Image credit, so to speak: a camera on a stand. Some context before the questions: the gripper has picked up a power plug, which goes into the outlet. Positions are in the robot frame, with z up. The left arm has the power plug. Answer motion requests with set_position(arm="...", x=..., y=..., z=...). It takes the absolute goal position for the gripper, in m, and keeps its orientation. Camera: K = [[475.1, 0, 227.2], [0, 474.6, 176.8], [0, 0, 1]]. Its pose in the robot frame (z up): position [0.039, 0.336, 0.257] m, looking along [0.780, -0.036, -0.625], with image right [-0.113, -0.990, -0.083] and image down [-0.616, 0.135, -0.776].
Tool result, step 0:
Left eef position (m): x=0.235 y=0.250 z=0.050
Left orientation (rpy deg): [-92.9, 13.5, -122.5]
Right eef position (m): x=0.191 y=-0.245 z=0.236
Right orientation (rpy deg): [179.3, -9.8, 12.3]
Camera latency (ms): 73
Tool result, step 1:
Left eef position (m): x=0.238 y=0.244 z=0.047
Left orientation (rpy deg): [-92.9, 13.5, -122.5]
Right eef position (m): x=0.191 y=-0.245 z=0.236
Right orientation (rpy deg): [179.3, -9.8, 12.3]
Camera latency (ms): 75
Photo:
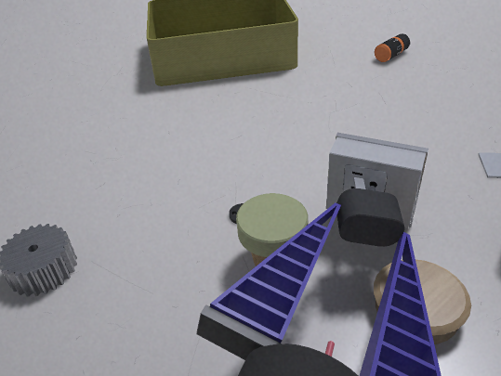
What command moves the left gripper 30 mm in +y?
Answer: set_position(arm="left", x=0.238, y=0.274, z=0.047)
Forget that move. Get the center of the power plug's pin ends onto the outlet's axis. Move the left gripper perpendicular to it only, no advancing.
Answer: set_position(arm="left", x=0.238, y=0.244, z=0.047)
